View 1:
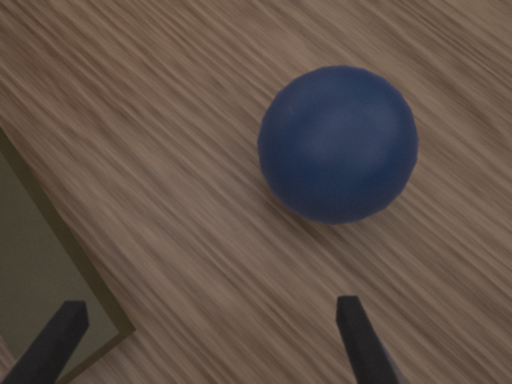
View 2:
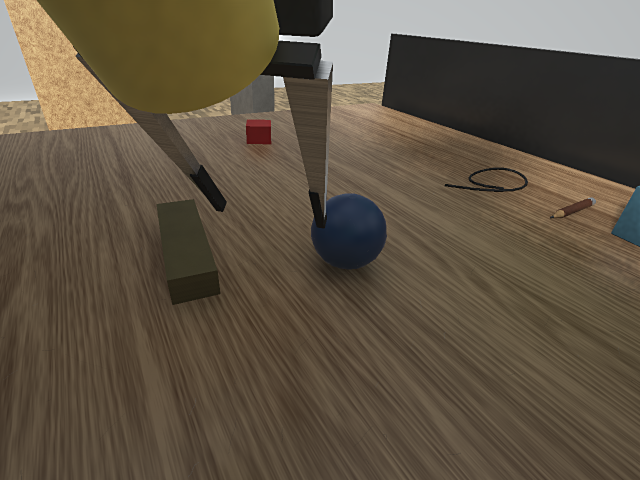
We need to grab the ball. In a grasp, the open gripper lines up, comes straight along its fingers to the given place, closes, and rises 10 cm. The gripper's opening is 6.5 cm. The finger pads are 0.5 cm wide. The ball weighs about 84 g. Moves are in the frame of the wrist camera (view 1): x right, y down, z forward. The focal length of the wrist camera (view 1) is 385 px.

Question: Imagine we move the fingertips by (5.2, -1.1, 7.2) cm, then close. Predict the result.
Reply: The fingers miss it, and close on air.

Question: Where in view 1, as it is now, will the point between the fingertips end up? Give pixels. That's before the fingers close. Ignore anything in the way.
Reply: (345, 237)

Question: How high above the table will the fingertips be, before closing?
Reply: 0.9 cm
